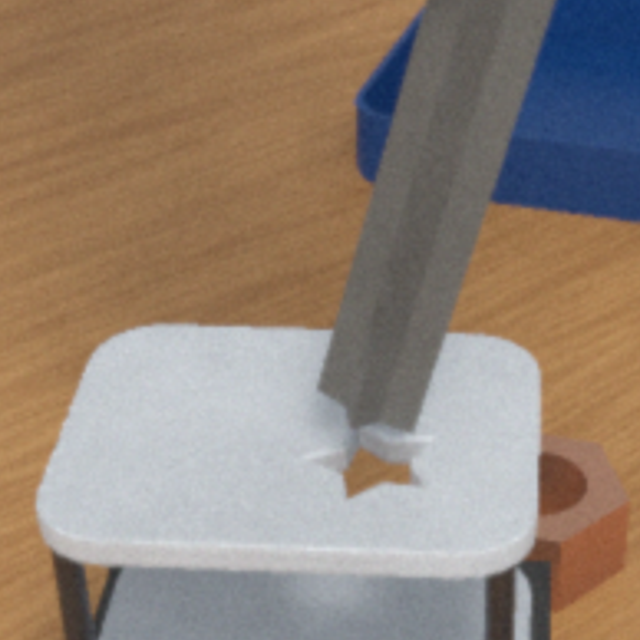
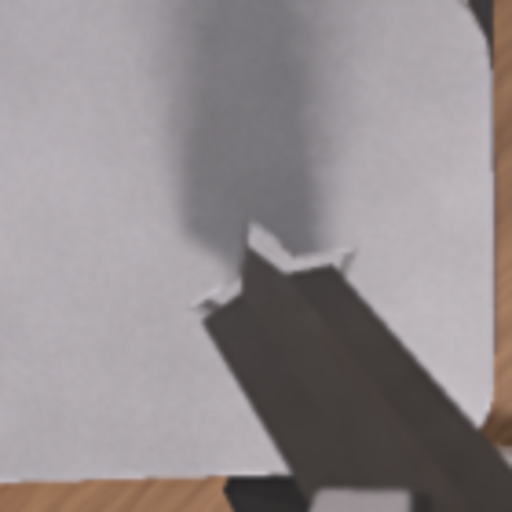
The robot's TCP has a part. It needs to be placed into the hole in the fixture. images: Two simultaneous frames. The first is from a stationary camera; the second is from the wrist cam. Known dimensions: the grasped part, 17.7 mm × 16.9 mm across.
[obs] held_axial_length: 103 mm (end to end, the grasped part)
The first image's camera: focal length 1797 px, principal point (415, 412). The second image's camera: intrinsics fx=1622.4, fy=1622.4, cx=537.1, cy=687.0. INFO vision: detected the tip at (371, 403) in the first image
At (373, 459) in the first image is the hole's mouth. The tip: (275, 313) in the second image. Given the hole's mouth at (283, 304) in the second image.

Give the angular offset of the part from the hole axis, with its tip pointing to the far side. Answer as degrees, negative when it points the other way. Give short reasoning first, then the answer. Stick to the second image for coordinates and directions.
Tip at (275, 313)
50 mm back along its center line: (385, 465)
If it were straight, that would be at (252, 480)
The difference has a component of 28.1 px to the near side
At about 9.35 px/mm, that's 28.1 / 9.35 = 3.0 mm
Its tail end leans asin(3.0 / 50) = 3° that way, so its tip points to the far side
Final answer: 3
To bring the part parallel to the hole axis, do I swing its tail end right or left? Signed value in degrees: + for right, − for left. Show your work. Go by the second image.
Tip at (275, 313)
50 mm back along its center line: (385, 465)
If it were straight, that would be at (252, 480)
The difference has a component of 130.7 px right
At about 10.28 px/mm, that's 130.7 / 10.28 = 12.7 mm
Its tail end leans asin(12.7 / 50) = 15° that way, so its tip points left
Final answer: -15
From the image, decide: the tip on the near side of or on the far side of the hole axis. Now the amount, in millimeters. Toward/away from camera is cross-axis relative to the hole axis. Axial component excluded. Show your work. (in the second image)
The second image: tip at (275, 313), hole at (283, 304)
The first image: tip at (371, 403), hole at (373, 459)
Let g be the gap along the axis, d the offset away from the second image's camera, and s the offset to the right in the second image
s ≈ -0.8 mm
In the second image it looks 1.2 mm out along the axis: 0.32 g + 0.95 d + 0.01 s = 1.2
In the first image it looks 9.1 mm out along the axis: 0.81 g - 0.56 d - 0.17 s = 9.1
Solving: g = 9.7 mm, d = -2.0 mm
Final answer: Near side, 2.0 mm
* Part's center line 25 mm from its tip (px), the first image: (410, 276)
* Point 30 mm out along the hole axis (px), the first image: (370, 304)
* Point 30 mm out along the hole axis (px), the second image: (272, 389)
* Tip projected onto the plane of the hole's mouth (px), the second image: (279, 288)
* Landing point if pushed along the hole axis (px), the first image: (372, 451)
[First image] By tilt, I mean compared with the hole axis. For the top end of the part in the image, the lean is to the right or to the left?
right
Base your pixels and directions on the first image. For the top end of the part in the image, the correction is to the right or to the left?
left
